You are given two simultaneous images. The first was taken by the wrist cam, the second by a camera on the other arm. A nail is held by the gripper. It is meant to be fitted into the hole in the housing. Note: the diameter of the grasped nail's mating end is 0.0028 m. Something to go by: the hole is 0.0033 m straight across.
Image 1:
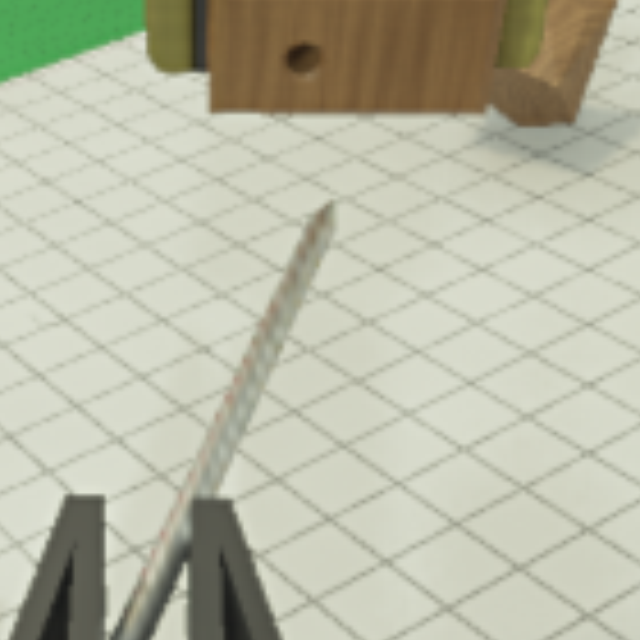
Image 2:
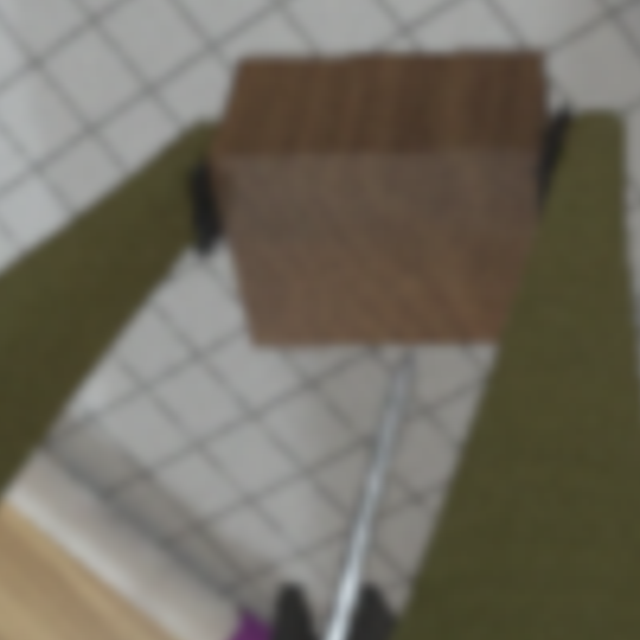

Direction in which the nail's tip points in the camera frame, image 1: [0.34, -0.65, 0.68]
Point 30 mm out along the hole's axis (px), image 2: (403, 515)
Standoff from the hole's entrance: 0.0129 m
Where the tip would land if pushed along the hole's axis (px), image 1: (323, 127)
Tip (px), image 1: (333, 200)
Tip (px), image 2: (412, 345)
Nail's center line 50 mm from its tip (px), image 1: (162, 570)
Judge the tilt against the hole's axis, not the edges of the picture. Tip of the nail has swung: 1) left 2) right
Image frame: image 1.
2
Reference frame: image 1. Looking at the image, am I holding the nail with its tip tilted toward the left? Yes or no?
No
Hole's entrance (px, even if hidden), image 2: (359, 296)
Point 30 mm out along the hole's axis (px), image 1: (324, 244)
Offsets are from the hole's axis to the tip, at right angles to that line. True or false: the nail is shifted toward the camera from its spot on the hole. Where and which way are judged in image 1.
False
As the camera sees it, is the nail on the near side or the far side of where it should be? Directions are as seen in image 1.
the far side
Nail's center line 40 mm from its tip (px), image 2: (347, 590)
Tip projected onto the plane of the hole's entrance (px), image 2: (395, 245)
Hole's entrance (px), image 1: (303, 61)
